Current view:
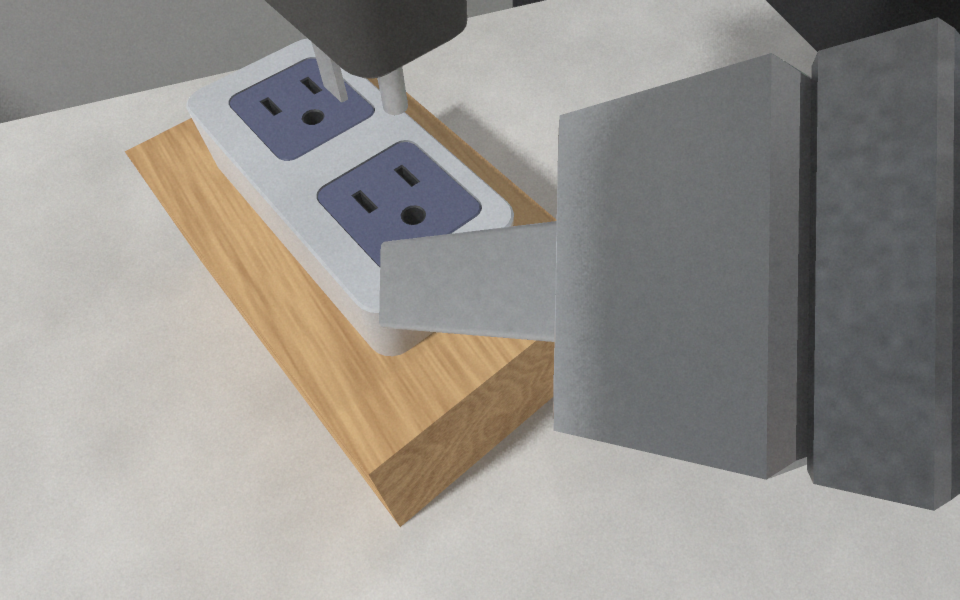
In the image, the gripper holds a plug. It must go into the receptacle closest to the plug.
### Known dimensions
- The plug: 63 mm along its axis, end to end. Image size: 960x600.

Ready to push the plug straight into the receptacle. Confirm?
Yes. It's lined up and straight, so guide it straight in.
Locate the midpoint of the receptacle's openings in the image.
(398, 200)
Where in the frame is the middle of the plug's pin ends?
(378, 92)
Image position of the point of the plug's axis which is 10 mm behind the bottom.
(369, 48)
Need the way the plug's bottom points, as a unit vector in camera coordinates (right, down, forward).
[0.02, 0.53, 0.85]
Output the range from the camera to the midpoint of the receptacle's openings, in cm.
15.1 cm
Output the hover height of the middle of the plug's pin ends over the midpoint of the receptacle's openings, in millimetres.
32.5
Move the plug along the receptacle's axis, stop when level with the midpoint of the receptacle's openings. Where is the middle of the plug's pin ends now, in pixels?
(398, 201)
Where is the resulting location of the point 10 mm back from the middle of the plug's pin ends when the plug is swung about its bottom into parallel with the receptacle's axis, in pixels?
(369, 48)
